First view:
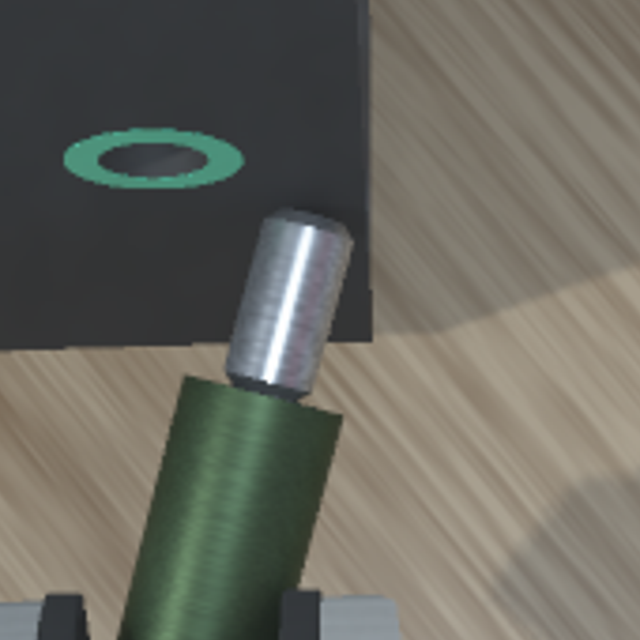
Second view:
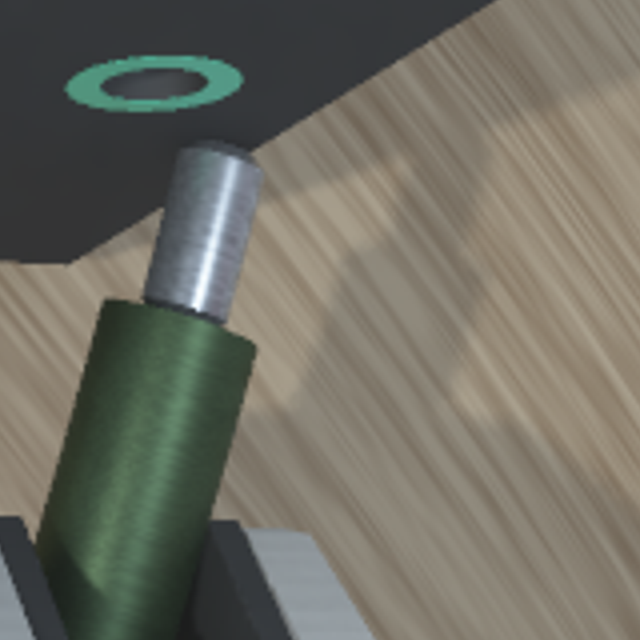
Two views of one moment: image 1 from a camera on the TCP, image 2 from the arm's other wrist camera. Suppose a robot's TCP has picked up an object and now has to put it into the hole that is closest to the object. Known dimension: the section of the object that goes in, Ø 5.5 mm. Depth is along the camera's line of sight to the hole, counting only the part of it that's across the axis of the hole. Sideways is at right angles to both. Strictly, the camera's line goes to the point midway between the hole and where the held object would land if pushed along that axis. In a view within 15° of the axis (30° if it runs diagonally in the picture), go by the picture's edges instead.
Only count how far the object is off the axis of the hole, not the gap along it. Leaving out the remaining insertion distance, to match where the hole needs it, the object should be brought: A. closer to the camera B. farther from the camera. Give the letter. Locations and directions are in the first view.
A
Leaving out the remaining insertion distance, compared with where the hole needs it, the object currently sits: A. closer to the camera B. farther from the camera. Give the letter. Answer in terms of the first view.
B
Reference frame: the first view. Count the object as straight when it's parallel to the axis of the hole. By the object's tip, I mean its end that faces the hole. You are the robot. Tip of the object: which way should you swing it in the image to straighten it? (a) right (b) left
b
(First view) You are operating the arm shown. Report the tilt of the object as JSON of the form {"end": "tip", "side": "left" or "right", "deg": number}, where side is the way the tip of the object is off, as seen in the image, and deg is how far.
{"end": "tip", "side": "right", "deg": 15}
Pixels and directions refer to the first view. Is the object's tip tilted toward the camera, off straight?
Yes.
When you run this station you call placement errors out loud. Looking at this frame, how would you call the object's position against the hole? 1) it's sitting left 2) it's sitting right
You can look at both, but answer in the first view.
2
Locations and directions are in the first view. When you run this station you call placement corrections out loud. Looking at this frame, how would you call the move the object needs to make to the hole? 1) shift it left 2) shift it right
1
